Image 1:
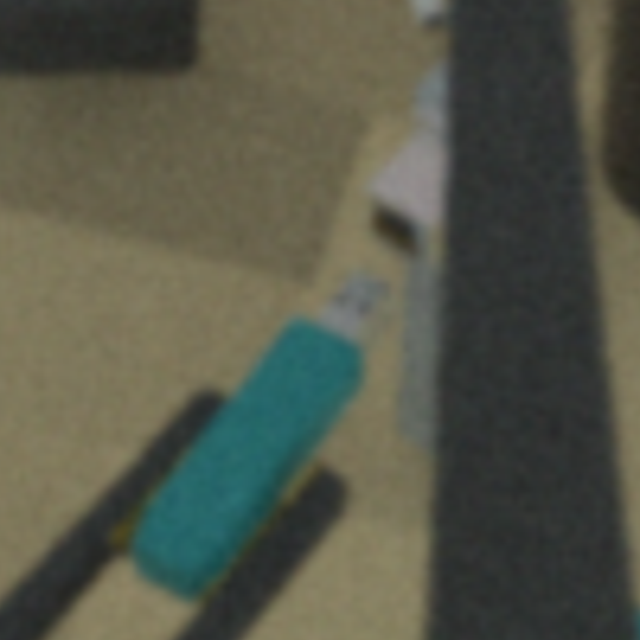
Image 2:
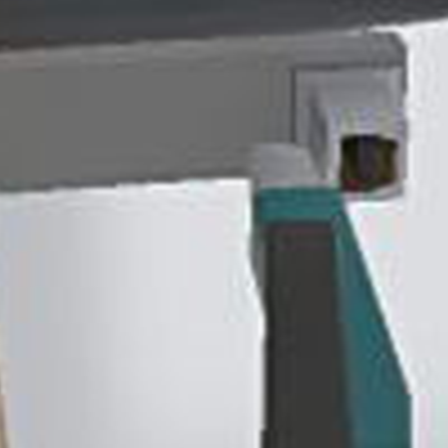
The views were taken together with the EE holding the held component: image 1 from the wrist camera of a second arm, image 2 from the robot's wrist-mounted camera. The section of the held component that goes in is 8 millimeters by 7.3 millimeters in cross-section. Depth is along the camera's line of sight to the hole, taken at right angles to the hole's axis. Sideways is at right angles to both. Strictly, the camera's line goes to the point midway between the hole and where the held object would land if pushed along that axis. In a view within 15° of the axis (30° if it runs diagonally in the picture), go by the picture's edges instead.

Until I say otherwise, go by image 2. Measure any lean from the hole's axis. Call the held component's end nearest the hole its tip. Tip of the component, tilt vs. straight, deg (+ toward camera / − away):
7°
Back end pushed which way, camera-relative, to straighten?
Toward the camera.
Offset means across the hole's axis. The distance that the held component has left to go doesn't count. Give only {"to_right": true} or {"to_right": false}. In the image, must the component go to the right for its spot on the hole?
{"to_right": true}
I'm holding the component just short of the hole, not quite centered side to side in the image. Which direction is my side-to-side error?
Leftward.
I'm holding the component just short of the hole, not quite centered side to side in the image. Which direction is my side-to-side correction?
Rightward.
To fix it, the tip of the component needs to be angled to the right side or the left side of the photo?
It needs to be angled to the left side.
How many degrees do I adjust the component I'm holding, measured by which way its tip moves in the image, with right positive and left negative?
-3°
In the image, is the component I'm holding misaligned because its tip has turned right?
Yes
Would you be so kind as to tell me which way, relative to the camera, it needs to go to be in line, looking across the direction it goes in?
Away from the camera
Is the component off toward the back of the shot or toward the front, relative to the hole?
Toward the front
